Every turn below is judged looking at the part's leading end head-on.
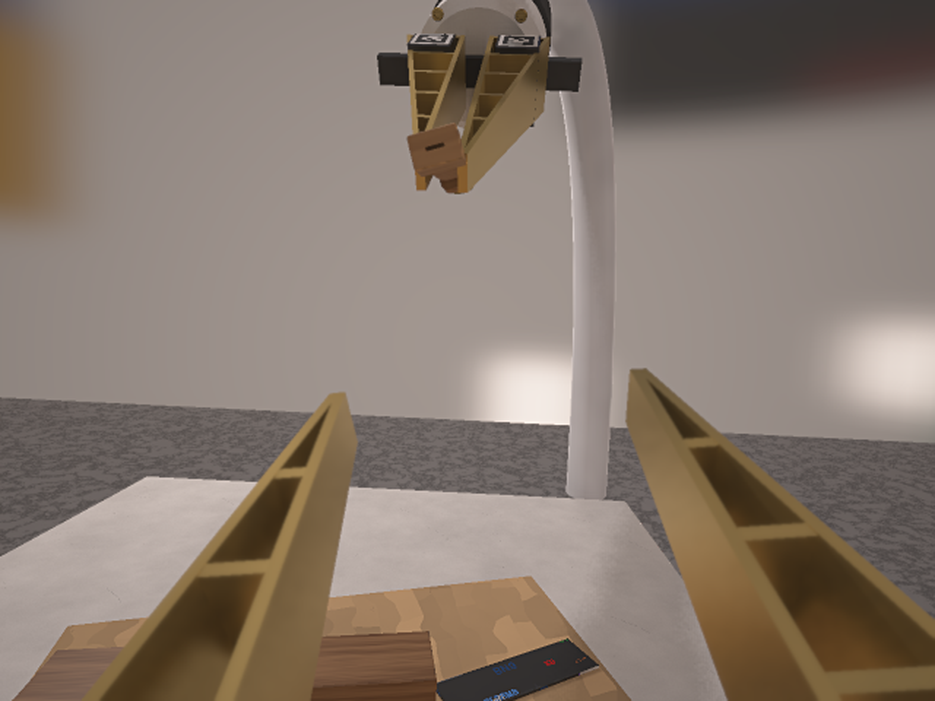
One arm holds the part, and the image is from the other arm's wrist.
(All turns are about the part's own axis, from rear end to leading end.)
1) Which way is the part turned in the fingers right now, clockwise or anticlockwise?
Anticlockwise
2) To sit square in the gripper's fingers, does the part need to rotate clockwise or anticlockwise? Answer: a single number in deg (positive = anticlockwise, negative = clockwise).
-17
